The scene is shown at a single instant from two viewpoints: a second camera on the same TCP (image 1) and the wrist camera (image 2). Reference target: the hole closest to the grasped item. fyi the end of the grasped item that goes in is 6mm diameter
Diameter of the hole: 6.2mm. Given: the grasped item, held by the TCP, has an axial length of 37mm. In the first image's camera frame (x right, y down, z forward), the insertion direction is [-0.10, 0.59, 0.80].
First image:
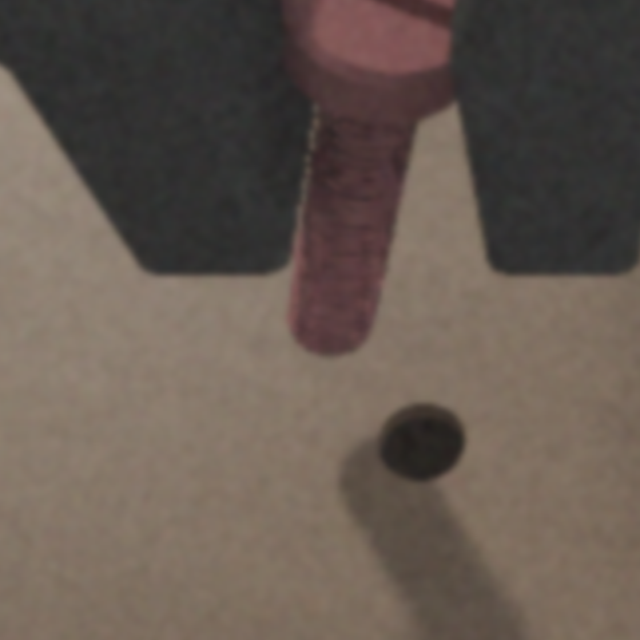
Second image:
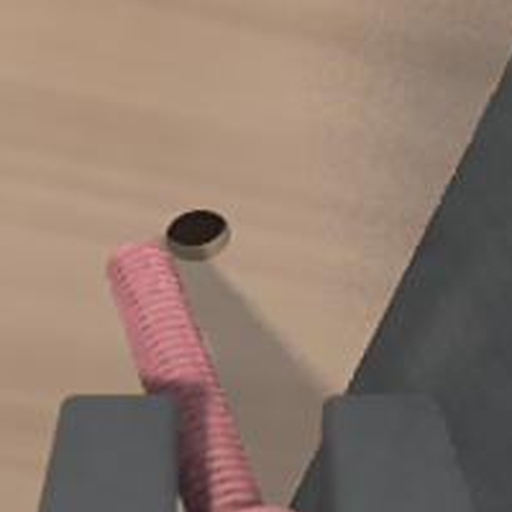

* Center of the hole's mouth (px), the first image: (422, 441)
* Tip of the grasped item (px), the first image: (330, 321)
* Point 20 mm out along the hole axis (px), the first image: (412, 300)
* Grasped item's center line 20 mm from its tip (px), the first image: (359, 165)
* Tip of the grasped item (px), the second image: (137, 263)
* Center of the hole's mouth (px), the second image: (198, 235)
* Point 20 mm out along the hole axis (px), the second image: (225, 392)
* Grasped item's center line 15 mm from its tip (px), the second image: (180, 385)
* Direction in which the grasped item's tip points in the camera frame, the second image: [-0.25, -0.46, 0.85]
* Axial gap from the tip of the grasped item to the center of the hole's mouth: 8.5 mm
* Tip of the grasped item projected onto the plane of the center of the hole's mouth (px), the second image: (129, 201)
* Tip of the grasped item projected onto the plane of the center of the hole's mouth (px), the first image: (338, 379)
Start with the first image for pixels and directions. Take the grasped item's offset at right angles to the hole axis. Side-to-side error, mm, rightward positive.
-5.4 mm
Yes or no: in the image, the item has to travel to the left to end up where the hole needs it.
No
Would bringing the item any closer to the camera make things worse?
No
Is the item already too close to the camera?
No
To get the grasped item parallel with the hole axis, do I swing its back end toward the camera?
No
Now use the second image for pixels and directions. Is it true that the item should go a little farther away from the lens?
Yes
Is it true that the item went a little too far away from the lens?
No
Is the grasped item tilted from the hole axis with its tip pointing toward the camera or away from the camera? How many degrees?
1 deg toward
